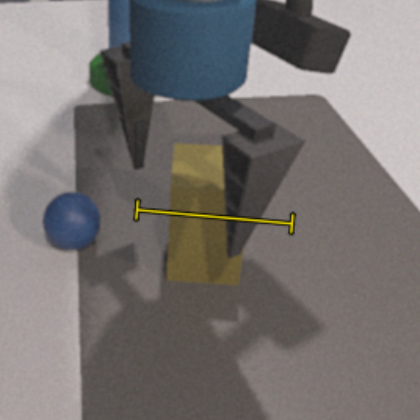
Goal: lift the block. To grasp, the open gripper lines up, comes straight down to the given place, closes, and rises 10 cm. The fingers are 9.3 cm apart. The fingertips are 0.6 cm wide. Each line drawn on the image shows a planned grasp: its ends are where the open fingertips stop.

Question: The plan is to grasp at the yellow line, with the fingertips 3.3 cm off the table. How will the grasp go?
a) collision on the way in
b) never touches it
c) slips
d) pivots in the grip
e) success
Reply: e
